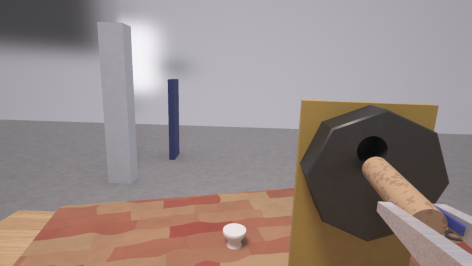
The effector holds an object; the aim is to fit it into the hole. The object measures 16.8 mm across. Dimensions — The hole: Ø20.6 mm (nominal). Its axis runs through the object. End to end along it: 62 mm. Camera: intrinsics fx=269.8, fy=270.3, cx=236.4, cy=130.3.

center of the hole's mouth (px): (372, 150)
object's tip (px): (375, 168)
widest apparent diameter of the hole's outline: 31 px
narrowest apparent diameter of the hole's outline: 28 px
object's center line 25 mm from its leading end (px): (391, 186)
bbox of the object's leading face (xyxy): [361, 156, 388, 179]
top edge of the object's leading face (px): (376, 156)
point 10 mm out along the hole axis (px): (378, 154)
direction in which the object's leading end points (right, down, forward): [0.11, -0.28, 0.95]
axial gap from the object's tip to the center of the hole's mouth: 7.5 mm
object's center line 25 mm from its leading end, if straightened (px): (394, 183)
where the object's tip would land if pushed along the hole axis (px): (370, 164)
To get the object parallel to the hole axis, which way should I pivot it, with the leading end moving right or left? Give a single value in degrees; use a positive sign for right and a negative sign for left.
-3
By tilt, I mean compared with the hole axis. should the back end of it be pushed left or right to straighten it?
right
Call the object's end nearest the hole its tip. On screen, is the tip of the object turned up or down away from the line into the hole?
up
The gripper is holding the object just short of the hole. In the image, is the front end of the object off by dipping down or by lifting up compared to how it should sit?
up
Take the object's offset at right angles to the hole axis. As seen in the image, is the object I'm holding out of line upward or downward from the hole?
downward
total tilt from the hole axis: 5°
